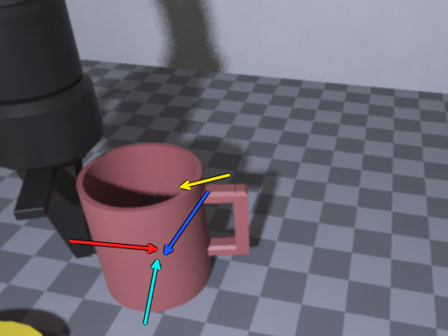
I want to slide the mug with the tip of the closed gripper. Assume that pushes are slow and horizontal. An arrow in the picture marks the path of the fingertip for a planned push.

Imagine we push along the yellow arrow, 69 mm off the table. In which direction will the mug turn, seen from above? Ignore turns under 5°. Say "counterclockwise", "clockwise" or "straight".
straight
